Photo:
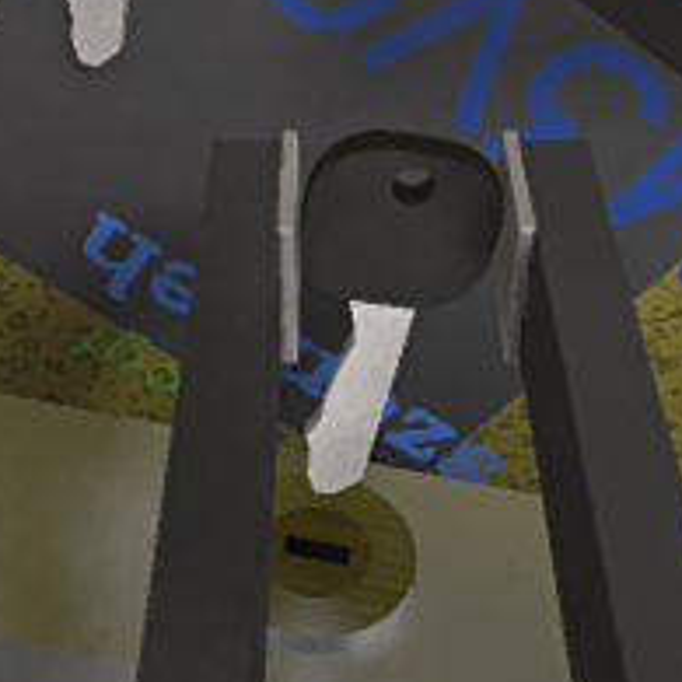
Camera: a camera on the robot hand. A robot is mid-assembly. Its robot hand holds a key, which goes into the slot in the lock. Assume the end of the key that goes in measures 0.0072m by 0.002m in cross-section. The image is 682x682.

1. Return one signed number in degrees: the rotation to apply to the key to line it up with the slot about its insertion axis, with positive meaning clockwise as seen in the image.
10

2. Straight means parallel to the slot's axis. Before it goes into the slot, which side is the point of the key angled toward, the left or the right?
It's angled toward the left.
